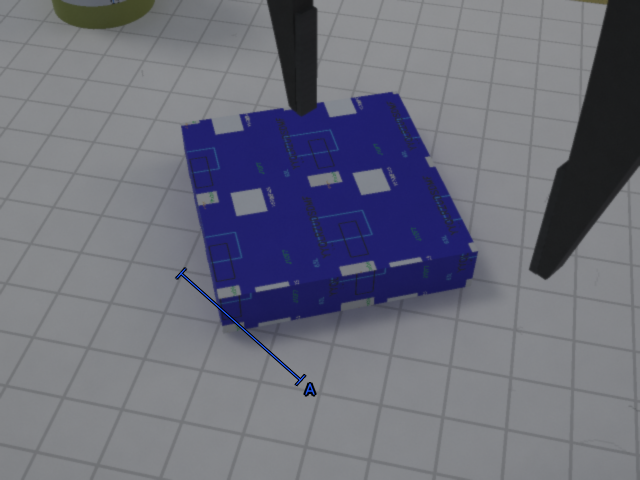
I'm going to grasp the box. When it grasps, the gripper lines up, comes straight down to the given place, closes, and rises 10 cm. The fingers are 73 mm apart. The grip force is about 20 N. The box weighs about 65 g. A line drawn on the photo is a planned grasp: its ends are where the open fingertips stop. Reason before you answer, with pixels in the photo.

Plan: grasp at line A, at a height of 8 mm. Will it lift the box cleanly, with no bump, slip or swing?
Open fingertips: [181, 273] and [300, 380]
Way in: clear.
The fingers overlap it by 14 mm from their tips.
They meet a corner or a slope.
That's too steep for friction to hold.
Answer: No
